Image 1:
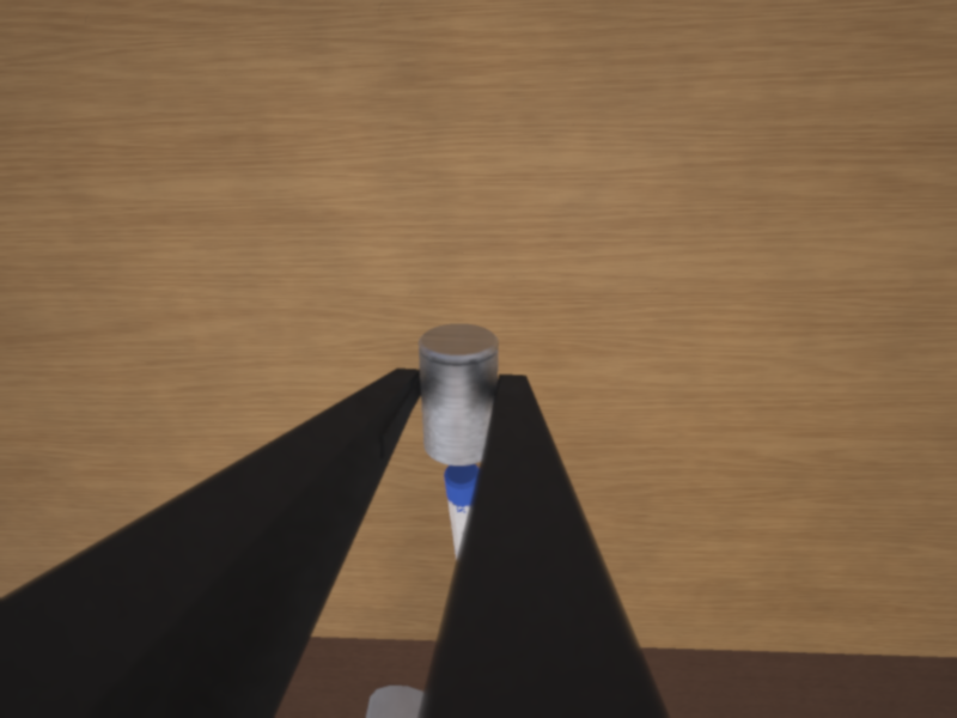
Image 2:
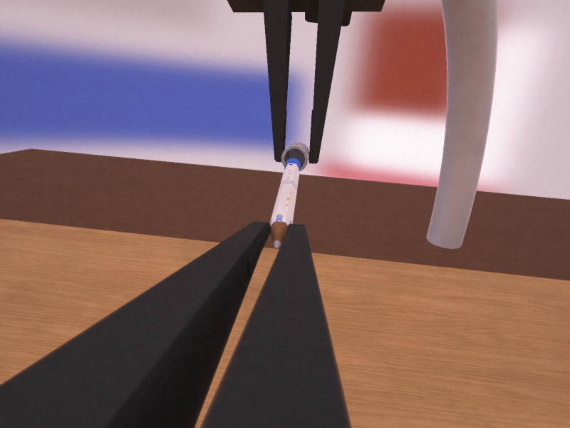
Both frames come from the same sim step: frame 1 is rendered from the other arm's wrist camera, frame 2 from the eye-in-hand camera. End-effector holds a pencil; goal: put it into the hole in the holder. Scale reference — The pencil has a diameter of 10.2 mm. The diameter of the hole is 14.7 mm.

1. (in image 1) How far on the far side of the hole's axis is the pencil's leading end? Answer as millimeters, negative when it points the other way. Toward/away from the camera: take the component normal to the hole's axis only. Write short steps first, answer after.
Leading end at [461, 472], hole at [460, 443]
Gap along the axis ≈ 11.7 mm
Pushed straight in, it lands at [461, 437]
Its miss has a component of 5.5 px away from the camera
Scale that way ≈ 2.27 px/mm
Offset = 5.5 / 2.27 = 2.4 mm
=> 2.4
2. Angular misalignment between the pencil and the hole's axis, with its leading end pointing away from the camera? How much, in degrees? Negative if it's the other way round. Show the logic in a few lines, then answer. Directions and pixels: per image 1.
Leading end at [461, 472]
20 mm back along its center line: [466, 514]
If it were straight, that would be at [462, 524]
The difference has a component of 9.7 px away from the camera
At about 2.47 px/mm, that's 9.7 / 2.47 = 3.9 mm
Its tail end leans asin(3.9 / 20) = 11° that way, so its leading end points toward the camera
=> -11
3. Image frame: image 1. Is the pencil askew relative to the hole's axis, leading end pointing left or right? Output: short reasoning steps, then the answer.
Leading end at [461, 472]
20 mm back along its center line: [466, 514]
If it were straight, that would be at [462, 524]
The difference has a component of 4.0 px right
At about 3.34 px/mm, that's 4.0 / 3.34 = 1.2 mm
Its tail end leans asin(1.2 / 20) = 3° that way, so its leading end points left
=> Left
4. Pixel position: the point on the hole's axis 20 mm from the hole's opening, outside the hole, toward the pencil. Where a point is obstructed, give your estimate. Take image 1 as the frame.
[460, 500]
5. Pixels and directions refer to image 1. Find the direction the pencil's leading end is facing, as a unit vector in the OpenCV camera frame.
[-0.05, -0.77, -0.63]
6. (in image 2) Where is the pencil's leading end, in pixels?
[293, 164]
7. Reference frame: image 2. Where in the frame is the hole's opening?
[294, 159]
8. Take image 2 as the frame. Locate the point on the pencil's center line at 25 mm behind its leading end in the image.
[290, 179]
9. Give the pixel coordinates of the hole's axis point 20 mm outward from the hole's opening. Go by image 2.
[291, 162]
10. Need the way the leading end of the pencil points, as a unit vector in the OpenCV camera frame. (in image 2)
[0.09, -0.48, 0.87]
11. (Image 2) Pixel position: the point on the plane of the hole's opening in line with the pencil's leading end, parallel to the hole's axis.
[294, 162]
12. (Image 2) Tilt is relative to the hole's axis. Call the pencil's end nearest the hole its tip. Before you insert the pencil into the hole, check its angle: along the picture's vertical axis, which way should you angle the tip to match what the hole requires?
Down
